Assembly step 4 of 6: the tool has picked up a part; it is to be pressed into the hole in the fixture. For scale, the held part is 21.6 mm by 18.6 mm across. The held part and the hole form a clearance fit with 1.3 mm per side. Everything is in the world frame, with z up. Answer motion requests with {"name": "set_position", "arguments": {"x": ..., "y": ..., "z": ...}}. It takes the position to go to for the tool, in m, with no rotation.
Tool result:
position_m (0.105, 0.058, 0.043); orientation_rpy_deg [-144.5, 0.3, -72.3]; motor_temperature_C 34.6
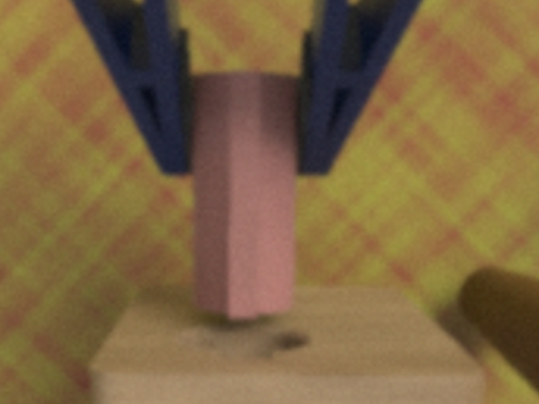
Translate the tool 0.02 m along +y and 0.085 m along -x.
{"name": "set_position", "arguments": {"x": 0.020, "y": 0.078, "z": 0.043}}
